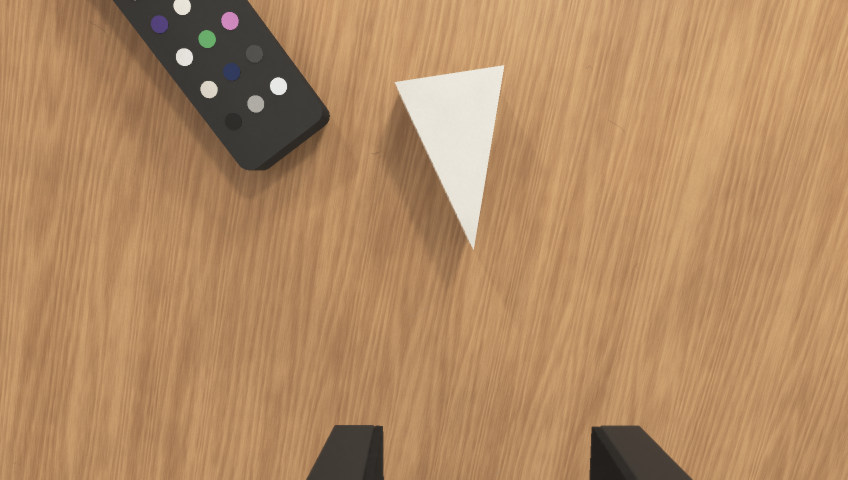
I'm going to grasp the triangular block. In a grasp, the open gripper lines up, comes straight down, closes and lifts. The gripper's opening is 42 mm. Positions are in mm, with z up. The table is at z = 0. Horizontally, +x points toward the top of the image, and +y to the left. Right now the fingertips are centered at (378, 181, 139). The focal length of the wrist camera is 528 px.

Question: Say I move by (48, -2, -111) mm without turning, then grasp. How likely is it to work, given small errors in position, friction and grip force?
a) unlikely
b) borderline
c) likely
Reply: b

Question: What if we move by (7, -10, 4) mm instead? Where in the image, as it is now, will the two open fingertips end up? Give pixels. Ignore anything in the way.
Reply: (434, 445) and (649, 446)

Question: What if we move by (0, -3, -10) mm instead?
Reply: (401, 442) and (589, 442)

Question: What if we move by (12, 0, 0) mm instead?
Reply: (383, 414) and (591, 415)

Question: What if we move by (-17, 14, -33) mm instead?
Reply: (342, 458) and (497, 458)
